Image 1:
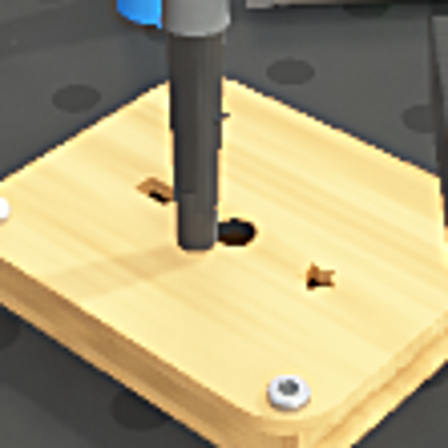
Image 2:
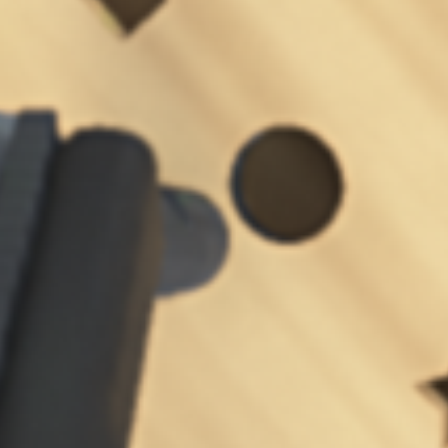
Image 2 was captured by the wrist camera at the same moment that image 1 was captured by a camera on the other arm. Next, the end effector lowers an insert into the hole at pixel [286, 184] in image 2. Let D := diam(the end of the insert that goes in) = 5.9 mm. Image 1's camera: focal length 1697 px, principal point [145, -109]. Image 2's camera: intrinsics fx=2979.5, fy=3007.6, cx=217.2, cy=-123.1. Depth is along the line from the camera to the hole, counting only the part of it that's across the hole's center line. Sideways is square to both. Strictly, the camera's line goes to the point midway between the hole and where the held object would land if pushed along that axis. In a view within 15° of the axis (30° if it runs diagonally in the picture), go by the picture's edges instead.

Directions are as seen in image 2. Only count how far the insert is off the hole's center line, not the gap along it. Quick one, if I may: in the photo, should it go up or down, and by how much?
Up, 1.0 mm

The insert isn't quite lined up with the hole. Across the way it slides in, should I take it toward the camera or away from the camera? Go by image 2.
toward

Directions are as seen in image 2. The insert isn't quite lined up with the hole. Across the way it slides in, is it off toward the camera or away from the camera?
away
